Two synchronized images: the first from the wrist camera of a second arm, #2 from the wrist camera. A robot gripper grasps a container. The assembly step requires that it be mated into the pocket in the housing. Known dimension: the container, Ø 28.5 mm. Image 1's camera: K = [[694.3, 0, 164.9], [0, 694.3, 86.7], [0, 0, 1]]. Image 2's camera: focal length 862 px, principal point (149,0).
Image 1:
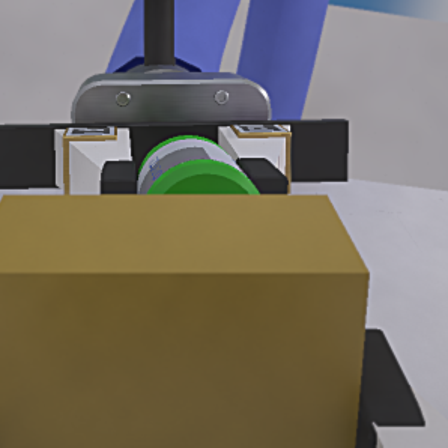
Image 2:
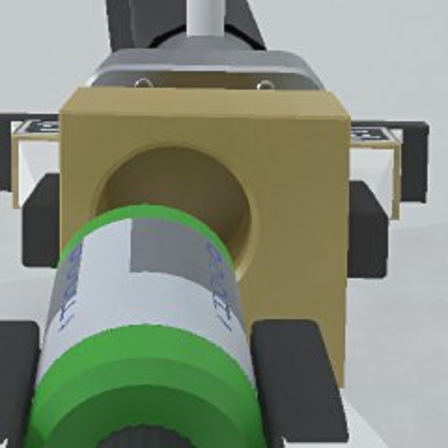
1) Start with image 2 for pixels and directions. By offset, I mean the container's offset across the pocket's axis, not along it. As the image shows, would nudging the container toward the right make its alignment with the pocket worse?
No
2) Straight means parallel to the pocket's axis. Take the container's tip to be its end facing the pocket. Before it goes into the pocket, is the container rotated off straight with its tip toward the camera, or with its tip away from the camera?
It's rotated with its tip toward the camera.
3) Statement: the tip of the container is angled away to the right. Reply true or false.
false
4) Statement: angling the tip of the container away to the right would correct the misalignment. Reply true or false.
true
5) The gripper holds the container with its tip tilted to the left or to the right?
The tip is tilted to the left.
